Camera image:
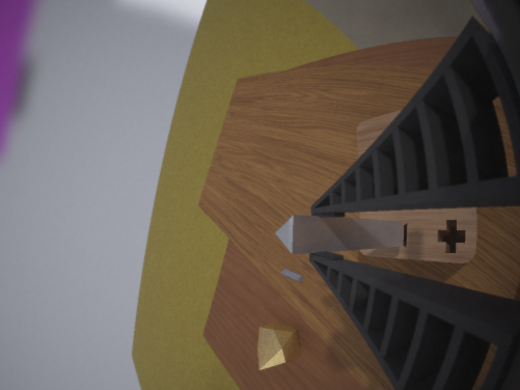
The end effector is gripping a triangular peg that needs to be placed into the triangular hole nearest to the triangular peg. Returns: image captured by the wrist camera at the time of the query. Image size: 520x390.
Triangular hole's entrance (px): (400, 235)
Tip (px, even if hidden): (398, 233)
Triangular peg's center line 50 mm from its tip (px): (351, 233)
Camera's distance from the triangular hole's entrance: 17.9 cm
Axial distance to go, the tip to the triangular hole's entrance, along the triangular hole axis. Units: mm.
Hard to tell from this far: about 5 to 24 mm. A closer look would settle it.
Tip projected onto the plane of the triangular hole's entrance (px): (404, 235)
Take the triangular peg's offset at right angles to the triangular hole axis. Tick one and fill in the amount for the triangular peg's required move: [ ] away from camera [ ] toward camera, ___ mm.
Away from camera, 3 mm
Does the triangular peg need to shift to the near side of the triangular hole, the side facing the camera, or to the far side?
far
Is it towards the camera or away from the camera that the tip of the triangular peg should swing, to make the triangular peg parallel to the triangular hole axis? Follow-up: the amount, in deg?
Away, 9°
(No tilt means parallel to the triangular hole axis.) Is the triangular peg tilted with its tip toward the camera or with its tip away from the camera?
It's tilted 9° with its tip toward the camera.
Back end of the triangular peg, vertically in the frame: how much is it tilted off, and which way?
9°, down
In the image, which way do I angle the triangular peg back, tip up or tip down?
Tip down
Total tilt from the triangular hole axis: 12°
